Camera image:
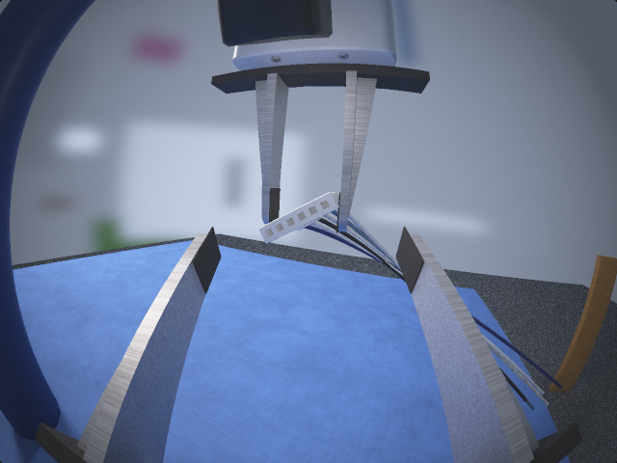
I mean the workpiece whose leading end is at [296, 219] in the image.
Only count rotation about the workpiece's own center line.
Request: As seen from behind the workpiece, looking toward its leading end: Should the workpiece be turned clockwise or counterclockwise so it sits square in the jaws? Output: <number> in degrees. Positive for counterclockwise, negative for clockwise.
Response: 31

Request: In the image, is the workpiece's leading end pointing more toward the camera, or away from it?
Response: toward
